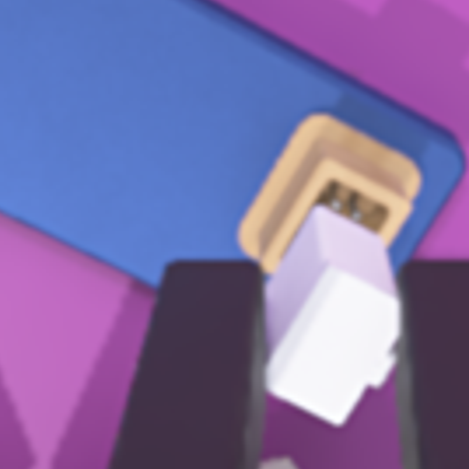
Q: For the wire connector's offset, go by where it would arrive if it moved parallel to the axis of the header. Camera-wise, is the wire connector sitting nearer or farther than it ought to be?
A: nearer
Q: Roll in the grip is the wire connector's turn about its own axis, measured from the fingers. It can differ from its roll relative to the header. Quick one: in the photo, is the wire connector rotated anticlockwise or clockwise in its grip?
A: It's rotated clockwise in its grip.
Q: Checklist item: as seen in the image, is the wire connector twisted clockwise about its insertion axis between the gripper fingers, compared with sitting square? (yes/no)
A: Yes
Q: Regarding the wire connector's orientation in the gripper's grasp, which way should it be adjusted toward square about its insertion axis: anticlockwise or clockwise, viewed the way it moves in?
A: Anticlockwise
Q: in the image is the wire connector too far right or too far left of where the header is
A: too far left
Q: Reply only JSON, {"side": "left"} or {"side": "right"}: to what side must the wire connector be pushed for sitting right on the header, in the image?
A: {"side": "right"}
